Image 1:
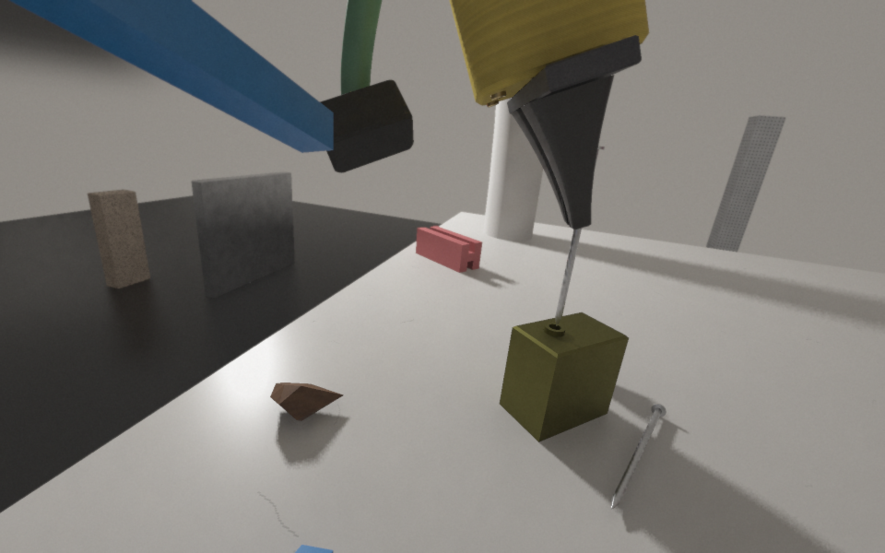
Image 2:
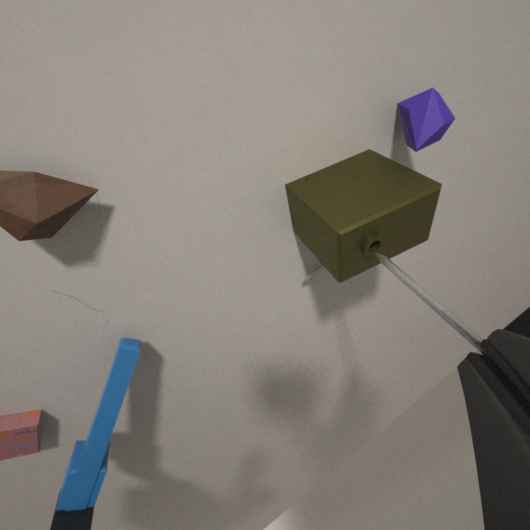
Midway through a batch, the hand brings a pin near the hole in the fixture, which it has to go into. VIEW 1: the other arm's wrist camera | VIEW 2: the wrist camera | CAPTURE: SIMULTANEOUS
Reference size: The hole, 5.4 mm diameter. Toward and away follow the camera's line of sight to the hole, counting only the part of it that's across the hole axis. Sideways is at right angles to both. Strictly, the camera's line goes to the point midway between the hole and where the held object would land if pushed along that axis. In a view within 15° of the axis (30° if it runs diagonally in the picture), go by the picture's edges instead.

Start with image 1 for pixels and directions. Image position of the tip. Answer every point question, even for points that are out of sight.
(556, 326)
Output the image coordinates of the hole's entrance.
(555, 326)
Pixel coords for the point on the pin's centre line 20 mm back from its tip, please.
(565, 283)
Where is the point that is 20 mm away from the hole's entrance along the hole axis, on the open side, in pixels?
(564, 284)
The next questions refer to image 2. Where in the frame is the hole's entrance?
(374, 246)
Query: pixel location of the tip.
(374, 252)
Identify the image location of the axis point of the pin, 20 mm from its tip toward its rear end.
(414, 287)
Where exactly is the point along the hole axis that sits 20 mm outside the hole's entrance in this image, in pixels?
(414, 280)
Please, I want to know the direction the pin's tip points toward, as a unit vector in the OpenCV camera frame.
[-0.38, -0.60, 0.70]
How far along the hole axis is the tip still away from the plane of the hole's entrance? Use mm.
1.3 mm
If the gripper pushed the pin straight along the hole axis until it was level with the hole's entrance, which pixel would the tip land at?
(372, 250)
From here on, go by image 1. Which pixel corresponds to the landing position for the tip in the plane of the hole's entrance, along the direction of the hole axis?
(556, 328)
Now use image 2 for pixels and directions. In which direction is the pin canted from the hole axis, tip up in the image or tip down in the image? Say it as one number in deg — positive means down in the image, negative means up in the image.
-0.6
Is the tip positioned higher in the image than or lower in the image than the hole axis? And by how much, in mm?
Lower, 1.5 mm
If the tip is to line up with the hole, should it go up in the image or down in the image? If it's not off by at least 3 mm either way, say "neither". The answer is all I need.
neither
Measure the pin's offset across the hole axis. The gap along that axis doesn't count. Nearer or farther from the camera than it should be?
farther
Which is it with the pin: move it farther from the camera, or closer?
Move it closer to the camera, 0.7 mm.
